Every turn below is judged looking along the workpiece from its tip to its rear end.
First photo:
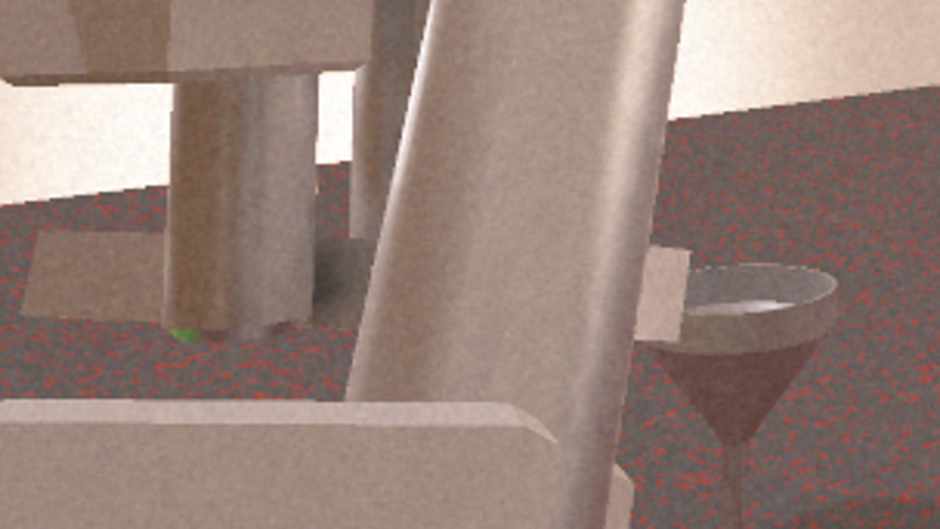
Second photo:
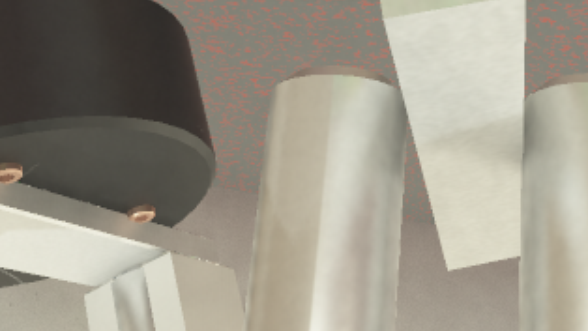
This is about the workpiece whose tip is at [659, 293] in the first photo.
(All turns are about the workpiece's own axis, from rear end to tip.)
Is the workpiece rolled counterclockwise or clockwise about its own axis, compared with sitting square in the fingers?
Clockwise

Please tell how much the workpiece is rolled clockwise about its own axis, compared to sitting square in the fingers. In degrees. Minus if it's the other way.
12
